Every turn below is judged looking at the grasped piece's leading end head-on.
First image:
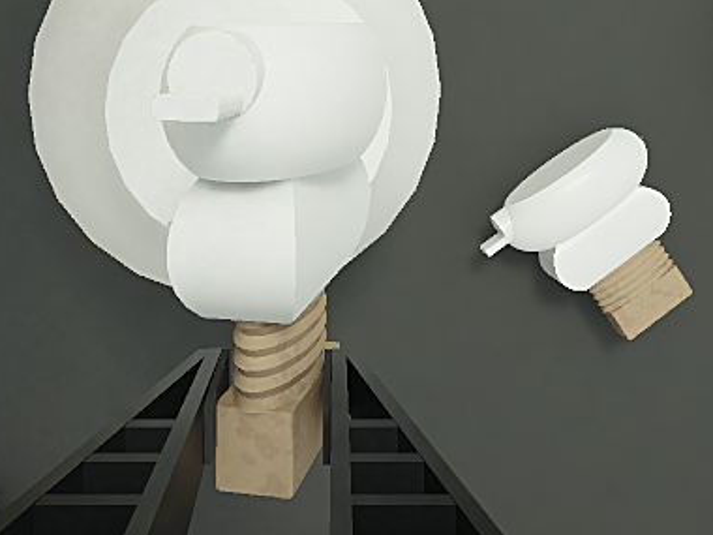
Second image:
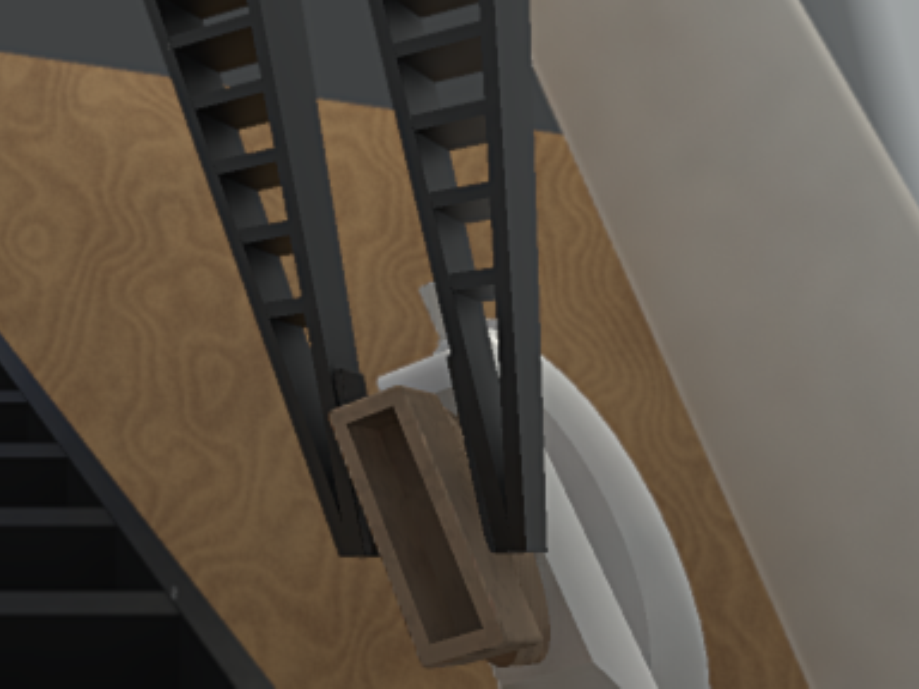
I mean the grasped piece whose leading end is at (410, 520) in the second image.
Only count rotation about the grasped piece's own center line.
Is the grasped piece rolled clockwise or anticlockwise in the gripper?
anticlockwise

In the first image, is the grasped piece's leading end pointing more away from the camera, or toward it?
away

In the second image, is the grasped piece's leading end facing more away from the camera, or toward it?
toward

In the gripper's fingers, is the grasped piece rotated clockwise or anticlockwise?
anticlockwise
